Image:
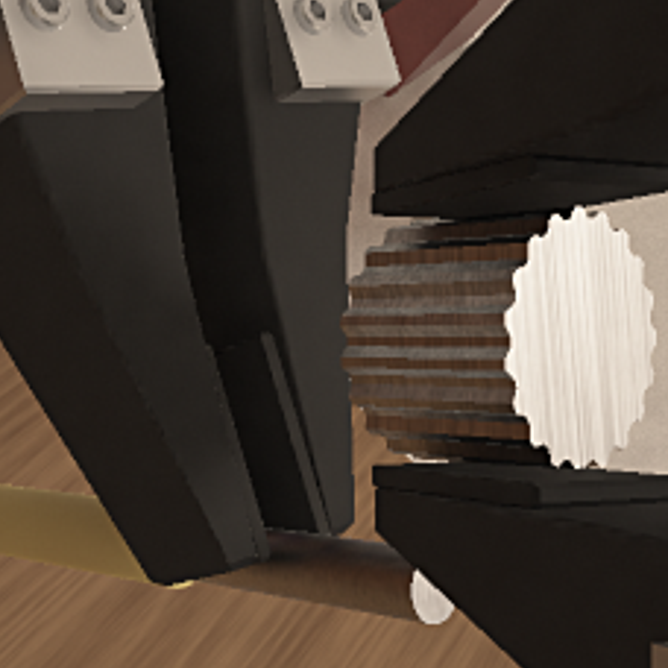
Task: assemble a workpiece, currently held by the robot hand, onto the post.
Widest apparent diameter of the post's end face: 75 px
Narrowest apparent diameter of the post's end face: 47 px
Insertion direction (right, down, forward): [-0.66, 0.01, 0.75]
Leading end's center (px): (421, 339)
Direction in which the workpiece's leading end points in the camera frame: [-0.66, -0.01, 0.75]
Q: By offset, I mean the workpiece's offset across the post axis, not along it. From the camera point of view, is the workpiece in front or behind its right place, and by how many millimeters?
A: In front, 5.8 mm
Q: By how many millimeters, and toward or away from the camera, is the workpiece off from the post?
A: 5.8 mm toward the camera.
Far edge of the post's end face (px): (459, 586)
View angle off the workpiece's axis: 50°
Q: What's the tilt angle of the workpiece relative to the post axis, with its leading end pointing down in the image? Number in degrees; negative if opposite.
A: -1
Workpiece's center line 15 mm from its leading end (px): (553, 339)
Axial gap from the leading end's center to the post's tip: 1.2 mm
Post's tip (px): (436, 587)
